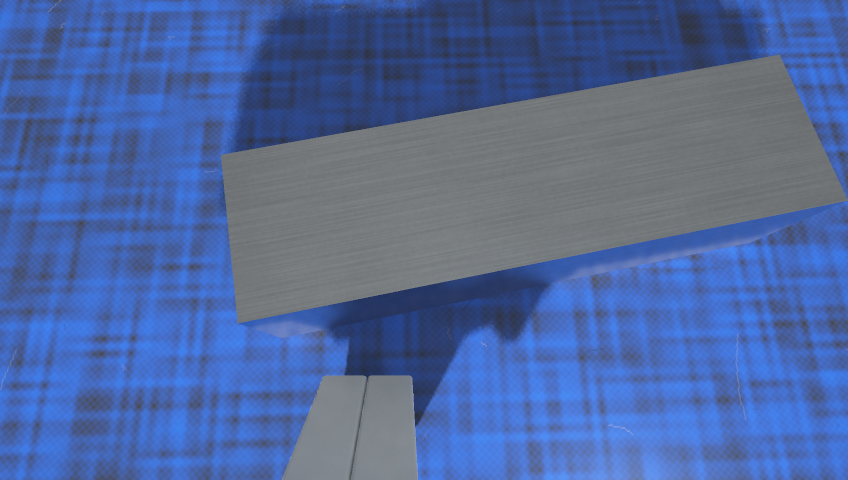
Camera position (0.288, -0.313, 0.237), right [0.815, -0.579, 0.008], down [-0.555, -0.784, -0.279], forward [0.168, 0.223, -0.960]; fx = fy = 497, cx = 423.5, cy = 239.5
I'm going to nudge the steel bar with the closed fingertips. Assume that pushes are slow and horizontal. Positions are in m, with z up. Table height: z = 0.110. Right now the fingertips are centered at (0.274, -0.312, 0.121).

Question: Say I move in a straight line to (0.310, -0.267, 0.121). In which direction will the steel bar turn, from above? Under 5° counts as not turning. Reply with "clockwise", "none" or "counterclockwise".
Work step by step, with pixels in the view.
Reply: The push goes from (368, 416) to (388, 178).
In the view, it goes mostly up.
The center of mass is at (517, 204). Projected to the push's height, it's at (513, 211).
The push's line passes left of the center of mass.
Pushing up, left of the center of mass, turns it clockwise.
Answer: clockwise

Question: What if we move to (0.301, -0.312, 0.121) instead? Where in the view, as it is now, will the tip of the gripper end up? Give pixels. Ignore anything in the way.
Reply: (466, 345)

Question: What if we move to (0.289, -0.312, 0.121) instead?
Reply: (422, 377)
